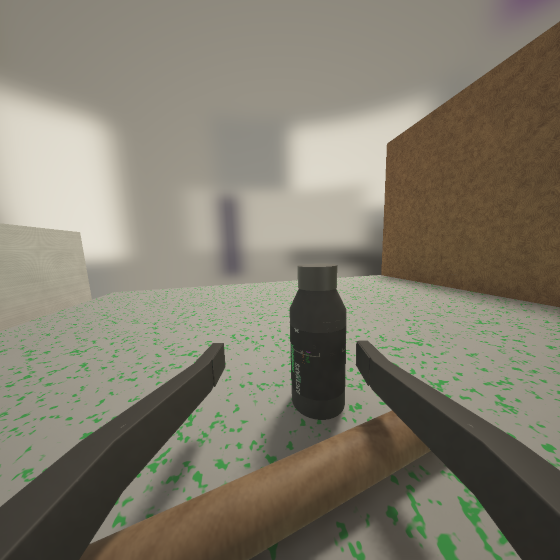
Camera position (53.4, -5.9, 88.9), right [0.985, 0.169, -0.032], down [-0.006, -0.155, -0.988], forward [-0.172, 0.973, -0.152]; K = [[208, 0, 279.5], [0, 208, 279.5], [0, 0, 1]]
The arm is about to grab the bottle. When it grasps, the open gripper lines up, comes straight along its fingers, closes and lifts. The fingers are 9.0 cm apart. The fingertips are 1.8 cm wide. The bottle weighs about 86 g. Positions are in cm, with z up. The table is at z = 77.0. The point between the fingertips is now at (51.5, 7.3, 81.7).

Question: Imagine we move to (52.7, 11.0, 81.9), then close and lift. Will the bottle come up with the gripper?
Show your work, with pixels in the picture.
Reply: Open fingertips: (255, 331) and (362, 329)
Their height above the table: 4.9 cm
Way in: clear.
The fingers overlap it by 3.9 cm from their tips.
Width at the pads: 4.0 cm
Once gripped, the pads press on it head-on.
Weight: about 86 g
Center of mass: (317, 342)
The pads can hold that.
Answer: Yes
